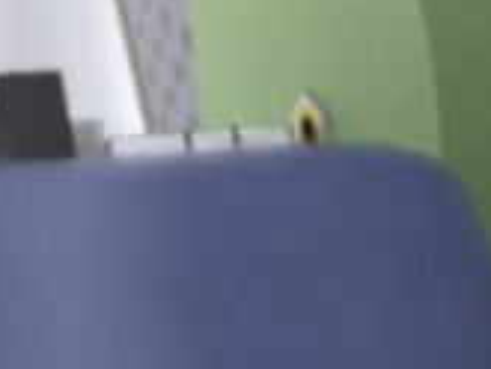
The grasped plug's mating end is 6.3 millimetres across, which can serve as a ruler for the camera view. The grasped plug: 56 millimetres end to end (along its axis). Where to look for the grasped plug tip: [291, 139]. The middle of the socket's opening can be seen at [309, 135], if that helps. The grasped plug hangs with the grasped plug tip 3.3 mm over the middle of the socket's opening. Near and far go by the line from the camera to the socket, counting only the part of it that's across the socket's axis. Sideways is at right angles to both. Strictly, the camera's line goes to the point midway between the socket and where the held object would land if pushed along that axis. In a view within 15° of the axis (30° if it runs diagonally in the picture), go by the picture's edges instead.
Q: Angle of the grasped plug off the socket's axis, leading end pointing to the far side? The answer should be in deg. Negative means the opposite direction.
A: -7
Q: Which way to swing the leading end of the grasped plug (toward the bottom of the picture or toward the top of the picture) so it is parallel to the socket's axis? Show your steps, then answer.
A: Leading end at [291, 139]
30 mm back along its center line: [105, 155]
If it were straight, that would be at [109, 172]
The difference has a component of 16.9 px toward the top of the picture
At about 6.3 px/mm, that's 16.9 / 6.3 = 2.7 mm
Its rear end leans asin(2.7 / 30) = 5° that way, so its leading end points toward the bottom of the picture
Answer: up
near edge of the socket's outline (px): [317, 133]
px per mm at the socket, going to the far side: 2.2
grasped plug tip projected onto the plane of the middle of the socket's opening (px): [310, 136]
